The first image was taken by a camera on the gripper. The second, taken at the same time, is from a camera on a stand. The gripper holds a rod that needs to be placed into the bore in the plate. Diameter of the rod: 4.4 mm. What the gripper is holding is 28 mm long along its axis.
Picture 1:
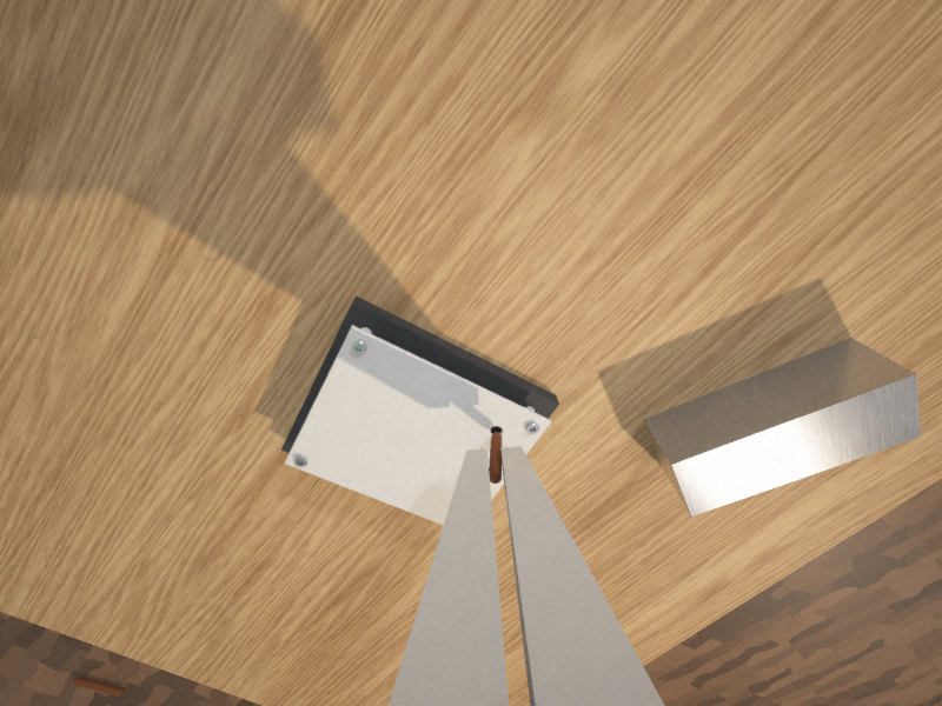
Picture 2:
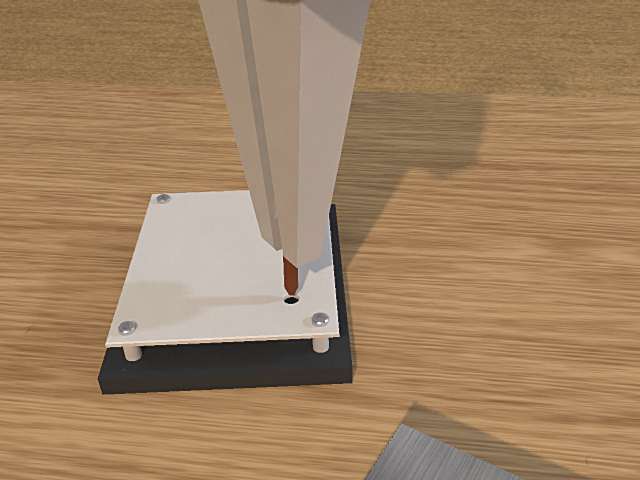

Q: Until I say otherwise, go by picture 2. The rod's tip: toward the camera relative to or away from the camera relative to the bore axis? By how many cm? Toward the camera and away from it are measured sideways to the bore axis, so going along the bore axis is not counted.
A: 0.0 cm
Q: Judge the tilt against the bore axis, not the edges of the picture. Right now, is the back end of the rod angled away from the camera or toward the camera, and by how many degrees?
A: Away from the camera, 7.0 degrees
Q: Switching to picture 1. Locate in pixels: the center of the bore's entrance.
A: (496, 431)
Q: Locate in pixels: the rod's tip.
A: (496, 434)
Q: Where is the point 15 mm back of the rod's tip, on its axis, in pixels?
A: (495, 456)
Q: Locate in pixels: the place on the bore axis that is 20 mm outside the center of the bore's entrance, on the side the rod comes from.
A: (500, 465)
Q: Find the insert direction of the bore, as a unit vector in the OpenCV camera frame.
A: [-0.02, -0.45, 0.89]
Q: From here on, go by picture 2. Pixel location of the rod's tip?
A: (291, 293)
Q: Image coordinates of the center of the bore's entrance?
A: (291, 298)
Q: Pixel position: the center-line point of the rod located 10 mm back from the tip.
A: (290, 266)
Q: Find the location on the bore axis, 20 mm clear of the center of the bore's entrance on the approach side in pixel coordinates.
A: (287, 247)
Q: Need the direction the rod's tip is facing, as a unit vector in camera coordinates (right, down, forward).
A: [0.01, 0.88, 0.48]
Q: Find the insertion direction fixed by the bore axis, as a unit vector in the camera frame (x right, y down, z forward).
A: [0.03, 0.81, 0.58]
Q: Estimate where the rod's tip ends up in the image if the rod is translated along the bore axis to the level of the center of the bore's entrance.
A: (291, 298)
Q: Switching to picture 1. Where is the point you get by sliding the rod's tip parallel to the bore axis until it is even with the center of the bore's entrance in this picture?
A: (496, 431)
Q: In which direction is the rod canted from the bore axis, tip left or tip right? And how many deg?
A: right, 4.9 deg
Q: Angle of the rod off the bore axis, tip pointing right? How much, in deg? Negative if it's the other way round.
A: 4.9
